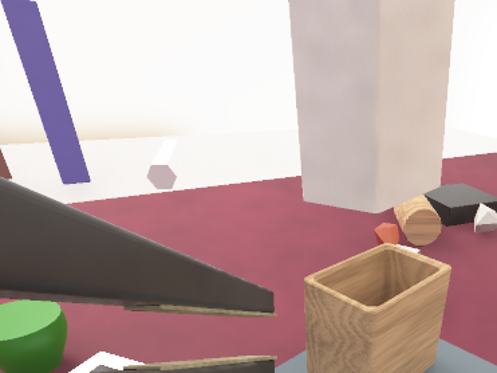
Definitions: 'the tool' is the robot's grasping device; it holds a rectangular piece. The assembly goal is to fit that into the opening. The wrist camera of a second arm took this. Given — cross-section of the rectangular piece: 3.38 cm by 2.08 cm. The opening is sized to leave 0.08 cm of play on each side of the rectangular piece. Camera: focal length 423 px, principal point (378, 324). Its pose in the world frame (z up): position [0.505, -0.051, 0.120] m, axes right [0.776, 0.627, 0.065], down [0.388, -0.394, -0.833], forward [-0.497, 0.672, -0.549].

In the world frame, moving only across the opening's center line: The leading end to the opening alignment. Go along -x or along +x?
-x
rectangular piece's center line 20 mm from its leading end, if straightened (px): (382, 103)

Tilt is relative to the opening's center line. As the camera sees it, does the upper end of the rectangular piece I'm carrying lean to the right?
No

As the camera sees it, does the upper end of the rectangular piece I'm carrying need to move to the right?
Yes

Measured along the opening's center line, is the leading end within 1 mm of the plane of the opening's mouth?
no

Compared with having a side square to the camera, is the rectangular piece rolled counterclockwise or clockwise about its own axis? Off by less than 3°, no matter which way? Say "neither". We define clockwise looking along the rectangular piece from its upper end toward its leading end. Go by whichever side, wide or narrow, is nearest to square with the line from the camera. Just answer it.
clockwise

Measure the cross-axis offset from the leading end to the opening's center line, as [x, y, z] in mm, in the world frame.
[-3.6, 9.3, 0.0]
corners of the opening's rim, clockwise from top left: (313, 278), (388, 245), (443, 266), (372, 306)
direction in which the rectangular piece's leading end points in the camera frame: [-0.01, 0.87, 0.49]
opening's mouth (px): (381, 272)

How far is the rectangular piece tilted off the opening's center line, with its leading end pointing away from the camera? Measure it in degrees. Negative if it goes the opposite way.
-4

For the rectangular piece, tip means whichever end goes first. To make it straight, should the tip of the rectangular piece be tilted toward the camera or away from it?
The tip should be tilted 4° away from the camera.
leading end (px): (376, 192)

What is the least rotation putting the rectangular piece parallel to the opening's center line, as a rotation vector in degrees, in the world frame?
[1, 5, 0]
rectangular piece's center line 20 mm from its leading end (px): (377, 103)

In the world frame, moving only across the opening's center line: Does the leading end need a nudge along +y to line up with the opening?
yes
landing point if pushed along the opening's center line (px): (370, 286)

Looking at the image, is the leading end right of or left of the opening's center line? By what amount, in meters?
0.0028 m left

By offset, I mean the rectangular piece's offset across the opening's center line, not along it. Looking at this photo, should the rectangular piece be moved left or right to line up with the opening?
It should be moved right.

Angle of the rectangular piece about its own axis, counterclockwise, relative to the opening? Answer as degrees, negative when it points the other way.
8

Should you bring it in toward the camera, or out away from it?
Out away from it
